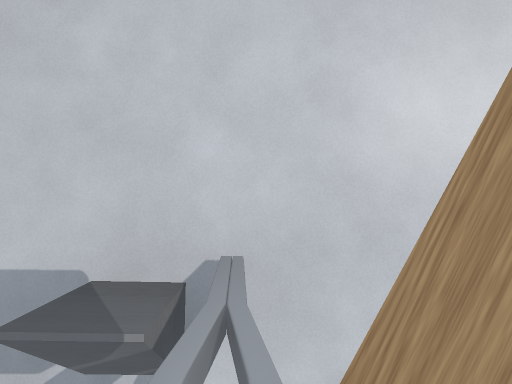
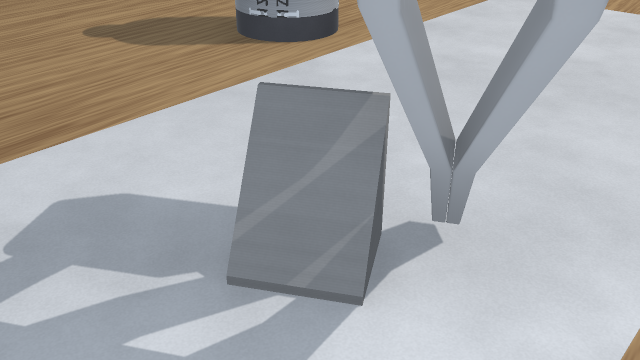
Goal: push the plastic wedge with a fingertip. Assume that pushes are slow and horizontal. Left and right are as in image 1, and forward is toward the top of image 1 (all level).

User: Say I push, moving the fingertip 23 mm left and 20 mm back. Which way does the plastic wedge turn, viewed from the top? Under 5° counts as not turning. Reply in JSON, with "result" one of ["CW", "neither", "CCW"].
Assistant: {"result": "CW"}
